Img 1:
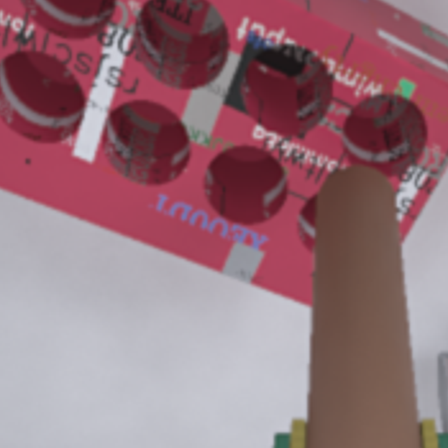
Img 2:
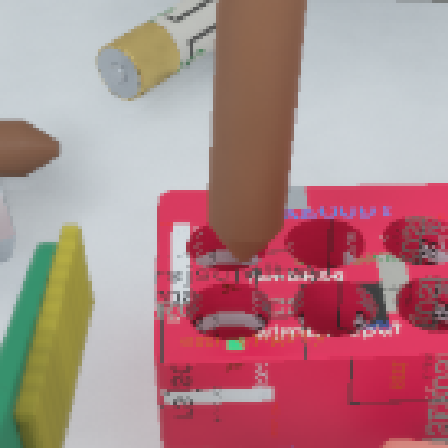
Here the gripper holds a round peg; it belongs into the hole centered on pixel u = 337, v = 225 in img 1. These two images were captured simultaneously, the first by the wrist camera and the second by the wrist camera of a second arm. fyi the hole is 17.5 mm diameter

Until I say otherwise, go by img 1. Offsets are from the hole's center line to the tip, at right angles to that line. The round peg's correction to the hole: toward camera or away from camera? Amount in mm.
Away from camera, 12.8 mm.
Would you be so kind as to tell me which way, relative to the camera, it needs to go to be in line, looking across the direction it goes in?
Away from the camera
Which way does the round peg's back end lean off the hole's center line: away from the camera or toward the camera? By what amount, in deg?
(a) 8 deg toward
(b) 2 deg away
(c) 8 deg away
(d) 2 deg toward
d
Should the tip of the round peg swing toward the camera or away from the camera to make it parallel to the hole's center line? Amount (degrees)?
toward, 2 deg
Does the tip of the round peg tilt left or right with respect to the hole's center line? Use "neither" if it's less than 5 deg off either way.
neither
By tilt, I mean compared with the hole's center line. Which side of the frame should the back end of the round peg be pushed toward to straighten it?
Right
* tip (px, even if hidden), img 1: (355, 183)
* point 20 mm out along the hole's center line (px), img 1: (343, 275)
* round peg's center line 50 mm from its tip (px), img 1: (359, 321)
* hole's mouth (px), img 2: (227, 245)
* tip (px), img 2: (243, 254)
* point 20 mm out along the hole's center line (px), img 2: (225, 168)
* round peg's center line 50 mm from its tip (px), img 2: (260, 31)
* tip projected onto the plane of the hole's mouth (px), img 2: (243, 285)
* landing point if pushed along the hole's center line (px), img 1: (353, 165)
